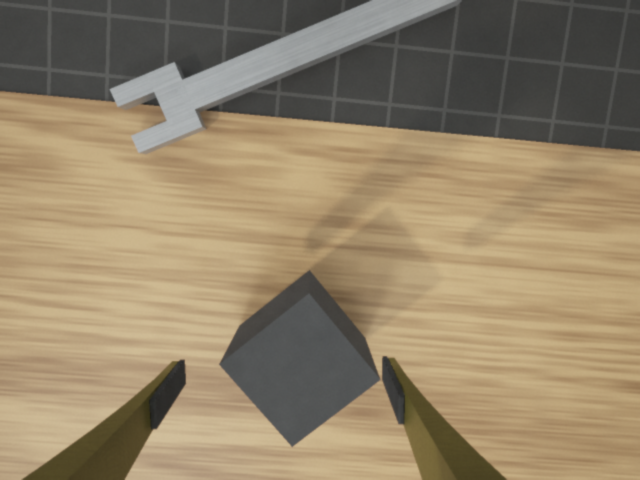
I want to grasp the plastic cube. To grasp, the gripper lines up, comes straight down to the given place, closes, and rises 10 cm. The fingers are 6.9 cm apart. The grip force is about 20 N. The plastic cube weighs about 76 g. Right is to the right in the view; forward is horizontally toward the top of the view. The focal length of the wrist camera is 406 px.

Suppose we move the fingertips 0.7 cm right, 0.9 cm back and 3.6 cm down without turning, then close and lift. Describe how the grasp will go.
It's held firmly, and lifts cleanly.
